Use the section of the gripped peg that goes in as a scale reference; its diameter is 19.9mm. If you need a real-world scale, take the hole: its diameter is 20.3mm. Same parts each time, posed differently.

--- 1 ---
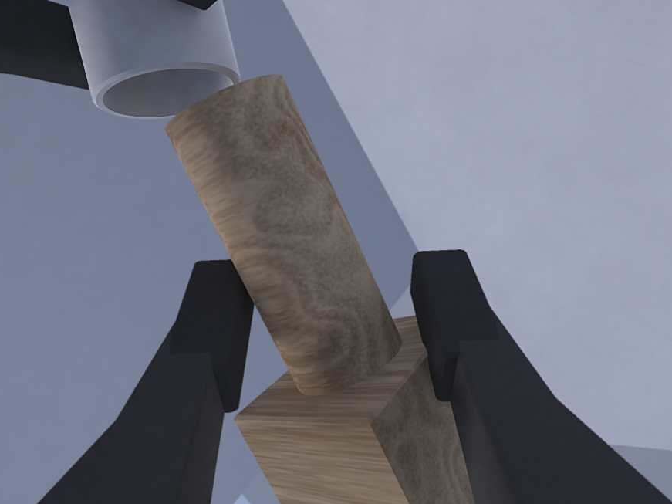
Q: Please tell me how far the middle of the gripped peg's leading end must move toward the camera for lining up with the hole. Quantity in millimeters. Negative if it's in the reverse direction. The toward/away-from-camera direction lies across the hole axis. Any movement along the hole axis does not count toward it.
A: -5.1
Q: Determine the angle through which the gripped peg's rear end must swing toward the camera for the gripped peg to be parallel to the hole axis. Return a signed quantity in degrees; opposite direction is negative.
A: 5.3
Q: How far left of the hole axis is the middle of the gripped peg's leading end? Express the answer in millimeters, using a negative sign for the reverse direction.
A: -7.8
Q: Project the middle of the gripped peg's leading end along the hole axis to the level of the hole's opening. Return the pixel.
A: (218, 75)
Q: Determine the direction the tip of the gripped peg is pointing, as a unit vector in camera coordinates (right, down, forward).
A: [-0.42, -0.89, -0.20]

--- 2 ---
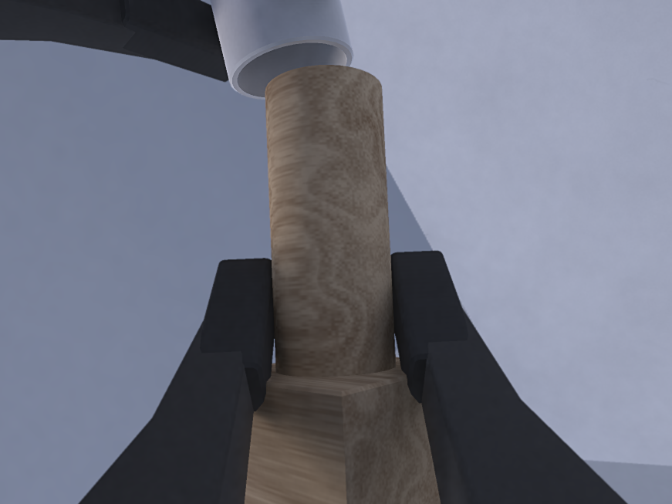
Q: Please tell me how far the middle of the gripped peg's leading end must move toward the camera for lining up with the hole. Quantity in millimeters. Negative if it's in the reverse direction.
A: -5.5
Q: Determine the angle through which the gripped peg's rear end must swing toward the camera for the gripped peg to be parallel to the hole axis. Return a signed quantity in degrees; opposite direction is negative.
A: -2.7
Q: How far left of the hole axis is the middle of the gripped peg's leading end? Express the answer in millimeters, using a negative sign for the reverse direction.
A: -4.5
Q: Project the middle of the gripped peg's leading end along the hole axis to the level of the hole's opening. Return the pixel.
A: (314, 52)
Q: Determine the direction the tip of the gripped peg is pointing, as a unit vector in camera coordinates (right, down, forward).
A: [-0.05, -1.00, 0.05]

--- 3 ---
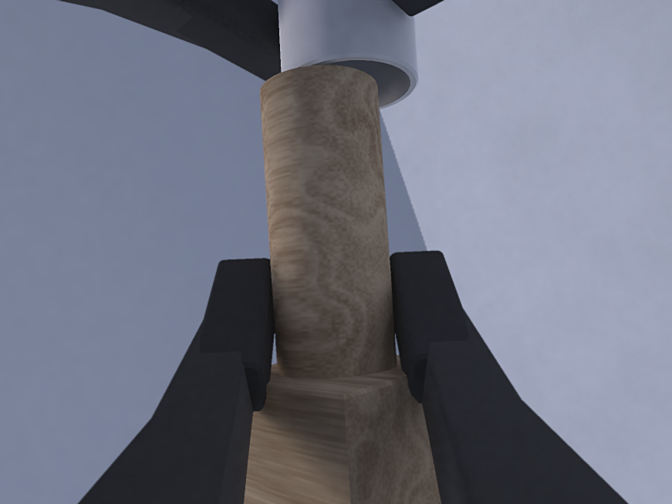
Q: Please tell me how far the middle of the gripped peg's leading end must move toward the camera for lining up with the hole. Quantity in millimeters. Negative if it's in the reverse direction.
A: -0.2
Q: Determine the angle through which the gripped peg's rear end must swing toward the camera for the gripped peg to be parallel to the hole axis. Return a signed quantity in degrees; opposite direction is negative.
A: 0.6
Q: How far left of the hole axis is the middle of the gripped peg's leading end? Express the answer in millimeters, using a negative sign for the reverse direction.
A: 5.3
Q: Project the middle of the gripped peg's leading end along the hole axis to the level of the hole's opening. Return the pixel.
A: (318, 90)
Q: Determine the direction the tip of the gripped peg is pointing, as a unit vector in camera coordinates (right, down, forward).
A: [-0.07, -1.00, 0.03]

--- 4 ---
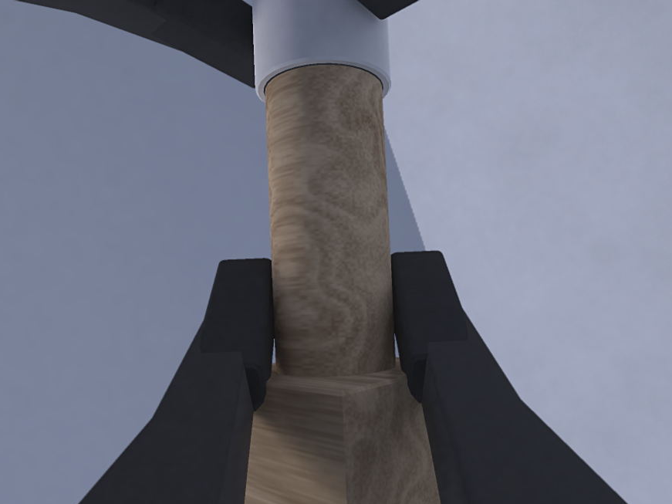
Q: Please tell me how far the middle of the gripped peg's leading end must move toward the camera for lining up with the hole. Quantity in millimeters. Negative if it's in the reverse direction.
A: 0.0
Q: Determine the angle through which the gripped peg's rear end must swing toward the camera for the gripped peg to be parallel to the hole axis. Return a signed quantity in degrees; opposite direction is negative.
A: 0.0
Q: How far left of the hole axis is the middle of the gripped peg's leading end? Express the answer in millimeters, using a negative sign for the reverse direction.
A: 0.0
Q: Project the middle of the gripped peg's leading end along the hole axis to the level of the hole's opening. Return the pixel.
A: (323, 92)
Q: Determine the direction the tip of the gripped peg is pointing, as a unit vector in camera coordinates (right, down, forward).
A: [-0.05, -1.00, 0.05]

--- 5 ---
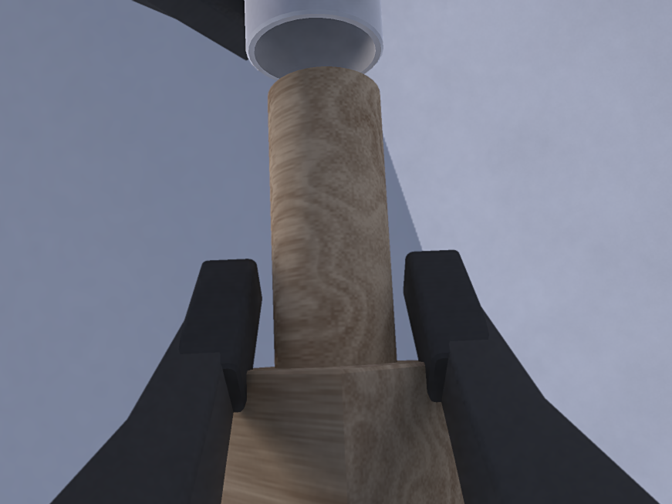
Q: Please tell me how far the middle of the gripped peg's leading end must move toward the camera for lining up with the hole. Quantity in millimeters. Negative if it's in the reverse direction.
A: 4.6
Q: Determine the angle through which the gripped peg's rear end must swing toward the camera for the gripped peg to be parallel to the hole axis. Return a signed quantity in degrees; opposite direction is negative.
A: -3.6
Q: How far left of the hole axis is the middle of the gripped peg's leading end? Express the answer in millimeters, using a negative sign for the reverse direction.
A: -1.2
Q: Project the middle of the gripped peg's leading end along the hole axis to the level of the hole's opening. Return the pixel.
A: (322, 69)
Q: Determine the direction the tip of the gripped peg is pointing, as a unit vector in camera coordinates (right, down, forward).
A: [-0.05, -0.99, 0.15]

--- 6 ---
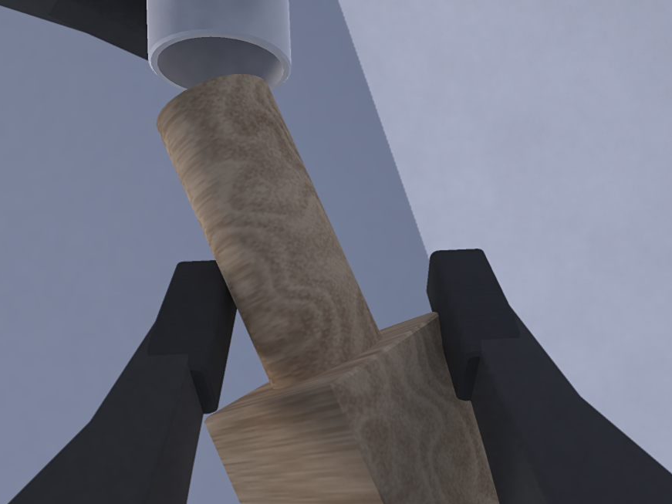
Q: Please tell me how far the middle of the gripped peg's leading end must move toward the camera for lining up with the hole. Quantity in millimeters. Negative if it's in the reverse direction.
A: 1.5
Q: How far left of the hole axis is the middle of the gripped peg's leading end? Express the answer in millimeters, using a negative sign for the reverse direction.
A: 1.5
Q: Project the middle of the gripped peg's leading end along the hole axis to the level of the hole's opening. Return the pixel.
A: (213, 73)
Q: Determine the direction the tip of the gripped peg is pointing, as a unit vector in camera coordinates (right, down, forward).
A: [-0.41, -0.91, 0.02]

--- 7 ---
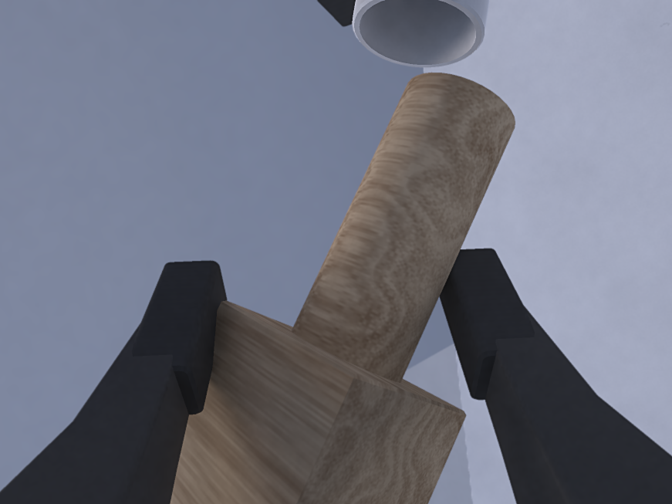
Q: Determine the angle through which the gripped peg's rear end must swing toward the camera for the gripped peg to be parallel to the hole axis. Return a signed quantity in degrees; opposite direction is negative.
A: -2.9
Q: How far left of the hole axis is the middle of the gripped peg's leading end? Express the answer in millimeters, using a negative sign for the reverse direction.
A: -9.2
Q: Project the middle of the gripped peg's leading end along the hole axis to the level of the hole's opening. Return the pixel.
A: (469, 41)
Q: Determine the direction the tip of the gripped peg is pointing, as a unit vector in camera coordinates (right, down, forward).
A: [0.42, -0.90, 0.08]

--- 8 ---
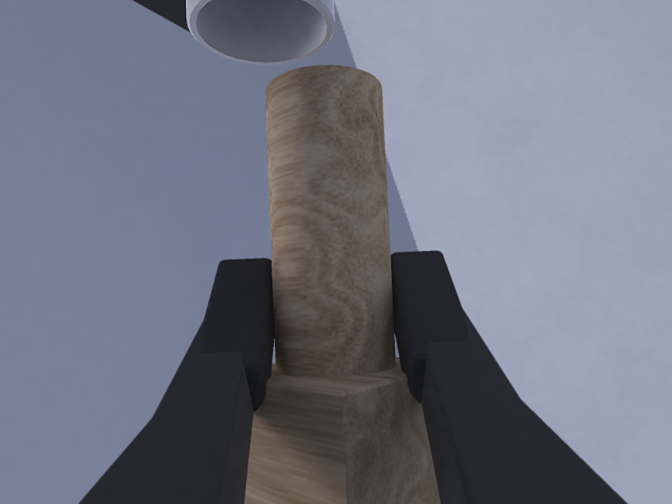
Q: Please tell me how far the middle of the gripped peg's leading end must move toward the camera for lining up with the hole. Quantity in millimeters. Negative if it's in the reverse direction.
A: 5.4
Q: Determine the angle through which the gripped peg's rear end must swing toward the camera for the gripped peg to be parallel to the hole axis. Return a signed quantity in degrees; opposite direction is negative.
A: 0.0
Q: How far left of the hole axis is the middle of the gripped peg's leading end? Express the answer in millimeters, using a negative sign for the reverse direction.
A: -9.6
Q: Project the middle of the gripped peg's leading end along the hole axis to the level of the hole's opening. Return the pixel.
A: (321, 48)
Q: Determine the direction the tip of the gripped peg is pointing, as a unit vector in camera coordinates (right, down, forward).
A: [-0.05, -1.00, 0.05]
